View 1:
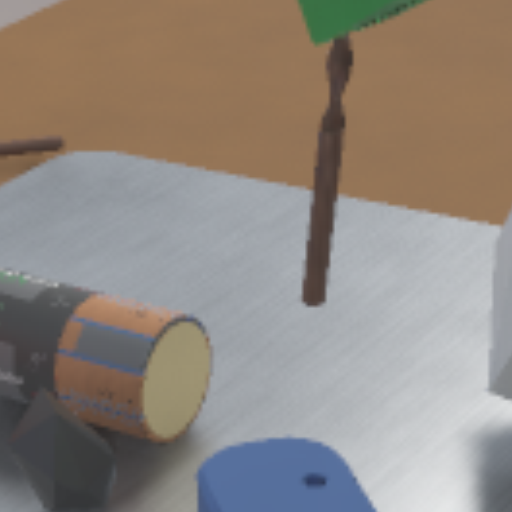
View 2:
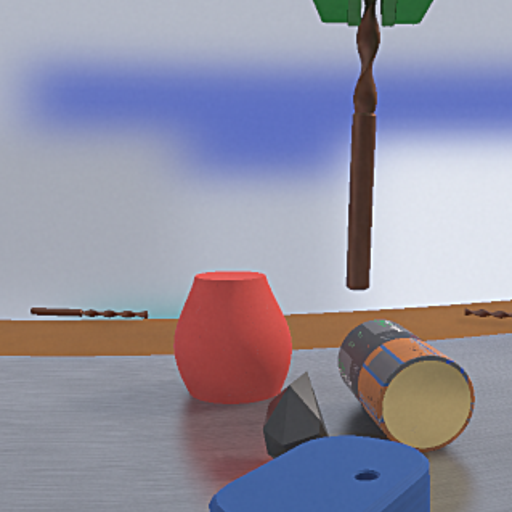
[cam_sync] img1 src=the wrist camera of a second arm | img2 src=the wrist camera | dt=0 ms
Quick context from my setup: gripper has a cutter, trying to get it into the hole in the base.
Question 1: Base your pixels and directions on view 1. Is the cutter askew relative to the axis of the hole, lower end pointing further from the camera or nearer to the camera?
Further

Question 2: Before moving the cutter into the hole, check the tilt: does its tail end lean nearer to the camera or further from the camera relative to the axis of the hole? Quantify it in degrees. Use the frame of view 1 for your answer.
Nearer, 2°

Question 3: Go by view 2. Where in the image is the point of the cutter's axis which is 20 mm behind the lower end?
(362, 168)

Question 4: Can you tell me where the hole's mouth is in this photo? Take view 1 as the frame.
(315, 480)

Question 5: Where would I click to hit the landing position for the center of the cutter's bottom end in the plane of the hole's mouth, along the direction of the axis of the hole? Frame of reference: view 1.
(312, 481)

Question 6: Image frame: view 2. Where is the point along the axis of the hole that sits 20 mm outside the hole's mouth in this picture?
(362, 366)

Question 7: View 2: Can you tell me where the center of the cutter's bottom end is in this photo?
(357, 288)

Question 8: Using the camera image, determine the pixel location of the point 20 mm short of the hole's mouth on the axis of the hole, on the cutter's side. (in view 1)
(315, 376)

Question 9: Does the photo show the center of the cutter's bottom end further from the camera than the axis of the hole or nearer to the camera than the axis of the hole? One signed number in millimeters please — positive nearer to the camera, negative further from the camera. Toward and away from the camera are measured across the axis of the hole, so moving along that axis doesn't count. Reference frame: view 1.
0

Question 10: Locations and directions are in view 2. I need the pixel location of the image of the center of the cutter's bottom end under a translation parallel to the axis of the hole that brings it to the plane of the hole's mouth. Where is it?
(362, 475)

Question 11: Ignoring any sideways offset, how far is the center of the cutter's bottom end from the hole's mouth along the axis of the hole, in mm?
33 mm

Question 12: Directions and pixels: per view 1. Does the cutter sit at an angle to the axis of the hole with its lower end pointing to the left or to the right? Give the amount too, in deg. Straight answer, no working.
Left, 6°

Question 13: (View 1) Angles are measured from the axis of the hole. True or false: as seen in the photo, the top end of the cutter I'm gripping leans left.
False

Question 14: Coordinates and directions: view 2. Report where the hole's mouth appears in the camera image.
(365, 475)

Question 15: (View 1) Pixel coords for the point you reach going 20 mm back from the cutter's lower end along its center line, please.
(325, 184)

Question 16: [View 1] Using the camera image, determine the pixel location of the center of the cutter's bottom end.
(312, 302)
